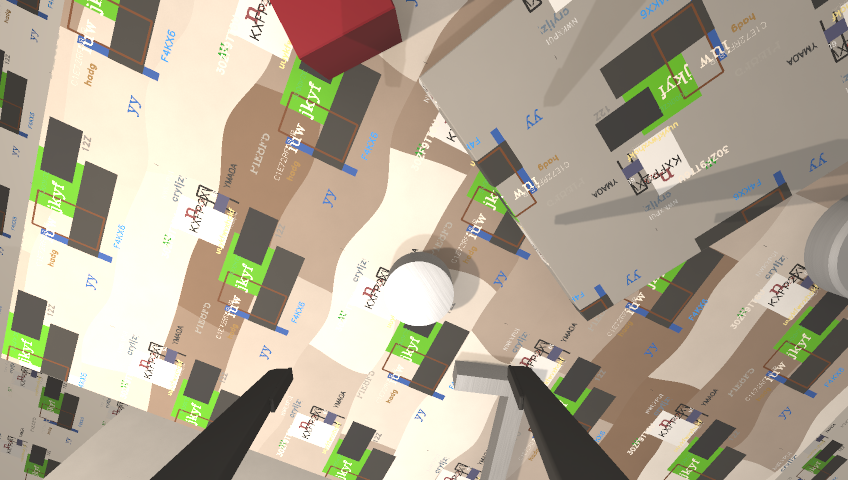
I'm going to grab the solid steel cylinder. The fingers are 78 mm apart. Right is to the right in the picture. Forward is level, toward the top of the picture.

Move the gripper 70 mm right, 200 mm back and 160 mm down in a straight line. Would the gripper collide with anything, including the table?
Yes.
